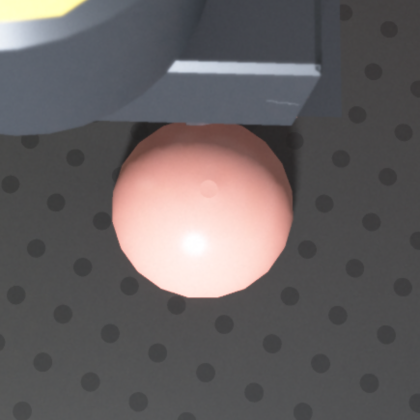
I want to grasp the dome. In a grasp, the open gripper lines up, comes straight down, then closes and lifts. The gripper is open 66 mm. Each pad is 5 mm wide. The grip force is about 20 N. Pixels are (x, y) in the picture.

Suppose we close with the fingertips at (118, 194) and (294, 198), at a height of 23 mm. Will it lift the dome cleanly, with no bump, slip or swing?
No.
